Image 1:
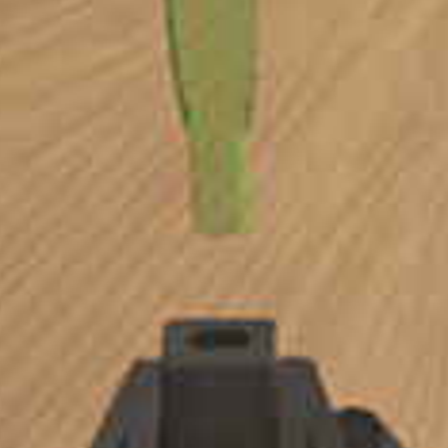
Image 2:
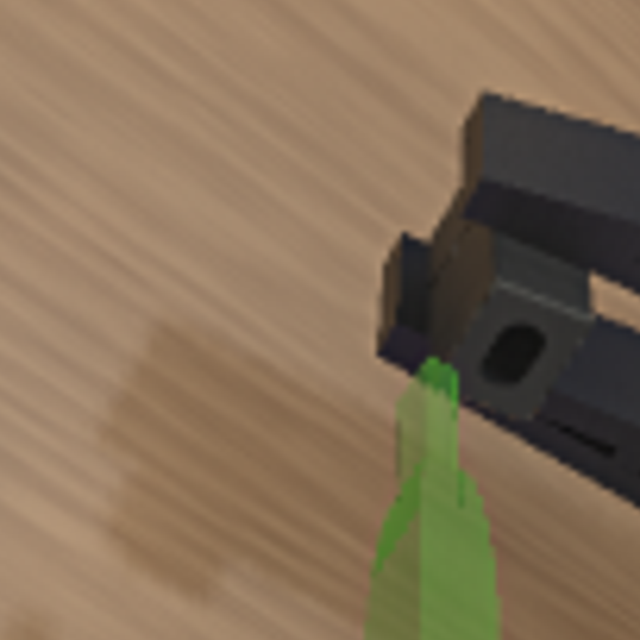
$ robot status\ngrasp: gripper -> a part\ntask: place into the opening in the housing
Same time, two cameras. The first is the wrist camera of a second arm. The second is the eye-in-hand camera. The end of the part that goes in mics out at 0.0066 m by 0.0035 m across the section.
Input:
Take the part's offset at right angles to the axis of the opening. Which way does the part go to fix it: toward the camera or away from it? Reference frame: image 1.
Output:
Toward the camera, 9 mm.
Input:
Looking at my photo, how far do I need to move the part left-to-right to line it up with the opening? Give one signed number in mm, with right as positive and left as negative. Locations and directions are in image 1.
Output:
-1 mm
